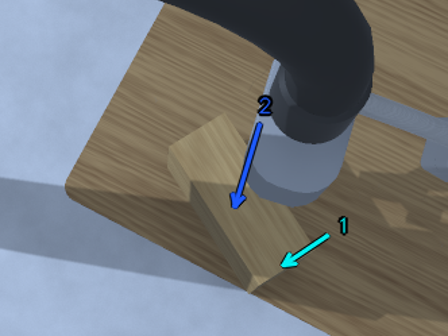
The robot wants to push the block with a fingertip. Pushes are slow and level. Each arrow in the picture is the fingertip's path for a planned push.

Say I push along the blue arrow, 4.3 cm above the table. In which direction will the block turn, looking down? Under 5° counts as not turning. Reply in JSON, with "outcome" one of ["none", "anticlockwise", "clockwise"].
{"outcome": "anticlockwise"}
